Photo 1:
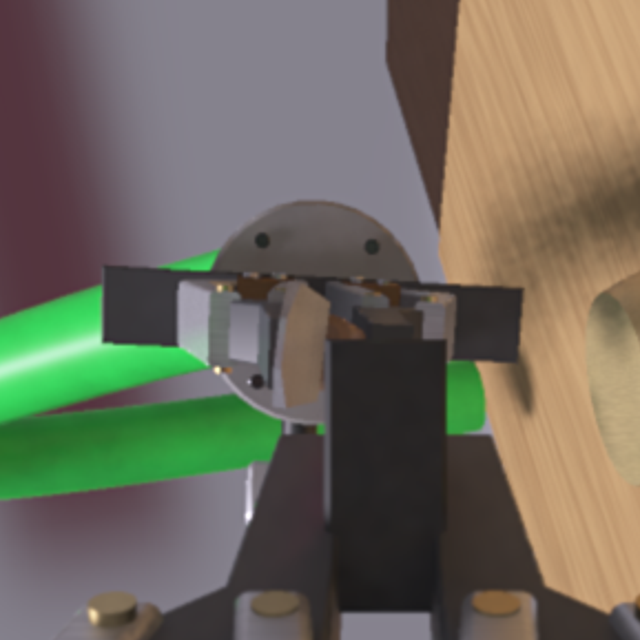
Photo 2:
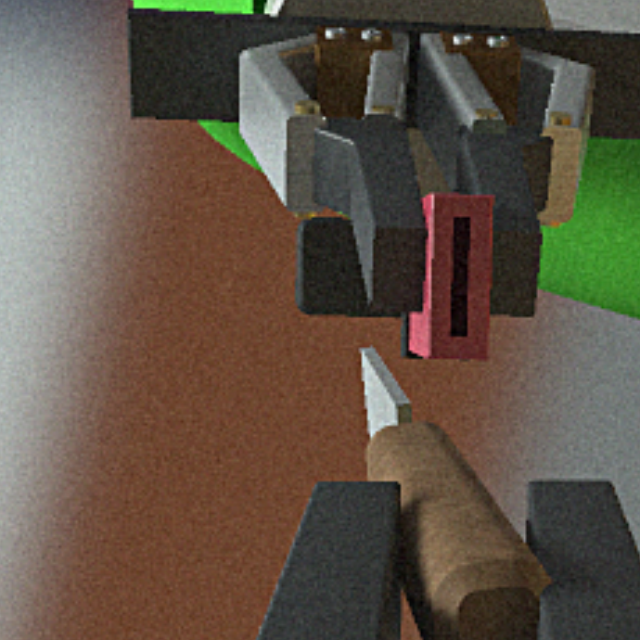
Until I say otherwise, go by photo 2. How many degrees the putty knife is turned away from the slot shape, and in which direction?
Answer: 7.7° counterclockwise
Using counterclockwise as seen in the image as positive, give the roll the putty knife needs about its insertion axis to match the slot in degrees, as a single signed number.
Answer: -7.7
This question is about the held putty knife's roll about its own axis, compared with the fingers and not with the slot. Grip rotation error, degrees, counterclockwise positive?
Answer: +5.0°
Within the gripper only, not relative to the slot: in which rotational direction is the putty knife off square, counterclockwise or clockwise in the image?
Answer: Counterclockwise
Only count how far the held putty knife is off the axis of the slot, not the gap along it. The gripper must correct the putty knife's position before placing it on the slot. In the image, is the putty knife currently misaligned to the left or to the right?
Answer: To the left
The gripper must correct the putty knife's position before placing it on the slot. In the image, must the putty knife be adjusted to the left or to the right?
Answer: To the right
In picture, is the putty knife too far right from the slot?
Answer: No
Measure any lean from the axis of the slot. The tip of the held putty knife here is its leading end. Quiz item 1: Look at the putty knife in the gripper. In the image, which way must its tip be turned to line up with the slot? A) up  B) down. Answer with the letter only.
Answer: B
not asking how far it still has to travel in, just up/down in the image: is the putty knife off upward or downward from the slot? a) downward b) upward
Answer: a
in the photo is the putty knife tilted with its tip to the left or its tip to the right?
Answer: left
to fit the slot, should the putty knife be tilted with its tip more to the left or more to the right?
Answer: right
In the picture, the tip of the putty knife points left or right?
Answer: left
